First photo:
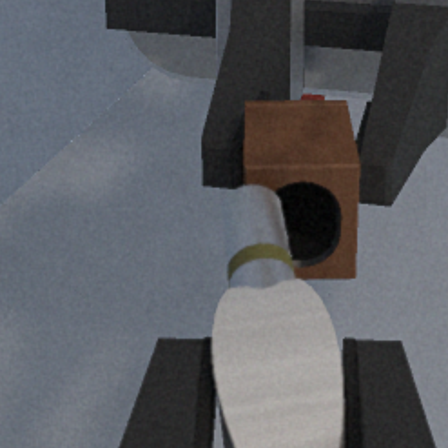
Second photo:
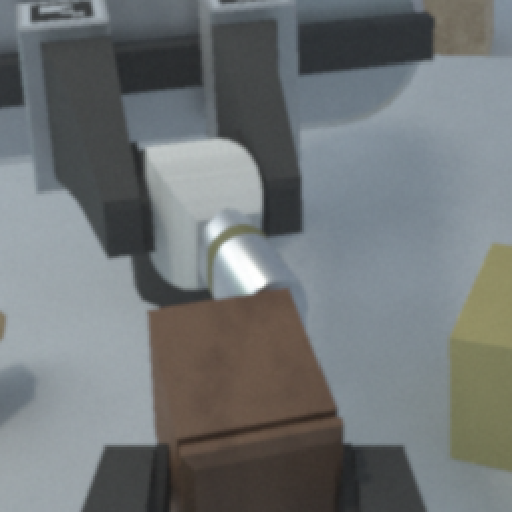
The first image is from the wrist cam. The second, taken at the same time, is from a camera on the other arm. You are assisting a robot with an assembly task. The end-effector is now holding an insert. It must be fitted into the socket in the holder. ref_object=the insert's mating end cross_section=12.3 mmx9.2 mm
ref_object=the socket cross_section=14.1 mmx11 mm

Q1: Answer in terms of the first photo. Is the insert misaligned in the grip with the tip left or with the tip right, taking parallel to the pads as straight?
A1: Left
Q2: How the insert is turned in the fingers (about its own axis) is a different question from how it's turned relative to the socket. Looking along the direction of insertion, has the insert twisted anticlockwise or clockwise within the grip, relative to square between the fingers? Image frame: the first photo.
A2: anticlockwise
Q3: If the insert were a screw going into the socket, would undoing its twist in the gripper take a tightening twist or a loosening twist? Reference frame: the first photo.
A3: It would take a tightening twist of 4 degrees.
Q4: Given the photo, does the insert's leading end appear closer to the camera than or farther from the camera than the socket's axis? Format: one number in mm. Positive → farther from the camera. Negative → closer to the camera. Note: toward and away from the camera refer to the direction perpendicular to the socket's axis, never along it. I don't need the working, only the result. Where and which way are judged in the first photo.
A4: -3.5
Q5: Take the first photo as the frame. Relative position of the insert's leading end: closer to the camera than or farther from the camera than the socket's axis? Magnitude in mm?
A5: 3.5 mm closer
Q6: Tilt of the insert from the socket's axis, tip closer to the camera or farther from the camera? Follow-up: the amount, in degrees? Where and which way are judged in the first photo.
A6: 10° closer
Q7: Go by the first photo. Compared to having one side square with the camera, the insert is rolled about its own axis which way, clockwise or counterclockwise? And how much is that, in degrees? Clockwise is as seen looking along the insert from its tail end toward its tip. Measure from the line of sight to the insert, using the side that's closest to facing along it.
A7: 3° clockwise
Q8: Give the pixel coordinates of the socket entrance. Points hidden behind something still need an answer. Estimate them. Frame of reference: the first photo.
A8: [301, 225]
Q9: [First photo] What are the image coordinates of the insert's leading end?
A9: [251, 214]
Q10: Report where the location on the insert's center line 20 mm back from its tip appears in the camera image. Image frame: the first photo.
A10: [266, 314]
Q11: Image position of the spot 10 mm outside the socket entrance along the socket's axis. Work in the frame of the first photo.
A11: [305, 262]
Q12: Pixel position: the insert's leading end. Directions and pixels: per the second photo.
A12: [276, 321]
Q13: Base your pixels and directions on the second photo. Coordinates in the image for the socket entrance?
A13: [219, 359]
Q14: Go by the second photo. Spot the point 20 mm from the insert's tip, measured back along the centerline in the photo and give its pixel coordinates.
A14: [228, 249]
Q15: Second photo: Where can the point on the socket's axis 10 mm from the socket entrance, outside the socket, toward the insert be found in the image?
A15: [204, 307]
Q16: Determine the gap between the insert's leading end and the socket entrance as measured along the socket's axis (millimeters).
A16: 1.8
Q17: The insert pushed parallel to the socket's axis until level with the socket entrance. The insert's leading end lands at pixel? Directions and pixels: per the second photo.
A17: [279, 330]
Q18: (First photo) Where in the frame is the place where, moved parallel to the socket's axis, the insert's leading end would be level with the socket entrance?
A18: [251, 208]
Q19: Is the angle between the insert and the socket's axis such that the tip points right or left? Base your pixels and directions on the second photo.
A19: Right
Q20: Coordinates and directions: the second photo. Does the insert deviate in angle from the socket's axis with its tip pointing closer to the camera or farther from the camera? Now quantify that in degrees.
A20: 8° closer
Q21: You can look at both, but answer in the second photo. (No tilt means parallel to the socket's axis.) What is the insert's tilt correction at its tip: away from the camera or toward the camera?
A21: The tip needs 8° away from the camera.
